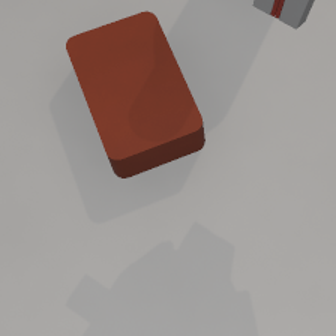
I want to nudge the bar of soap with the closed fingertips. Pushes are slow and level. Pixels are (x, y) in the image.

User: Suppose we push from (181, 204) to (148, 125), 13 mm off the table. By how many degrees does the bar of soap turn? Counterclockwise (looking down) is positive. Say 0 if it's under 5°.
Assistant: 0
